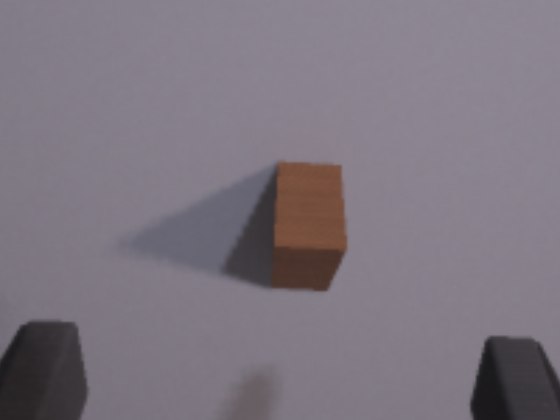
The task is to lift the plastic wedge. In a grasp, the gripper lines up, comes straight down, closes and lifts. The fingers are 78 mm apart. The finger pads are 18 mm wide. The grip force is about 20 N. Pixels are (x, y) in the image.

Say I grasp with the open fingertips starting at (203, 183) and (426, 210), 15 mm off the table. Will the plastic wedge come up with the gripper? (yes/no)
yes
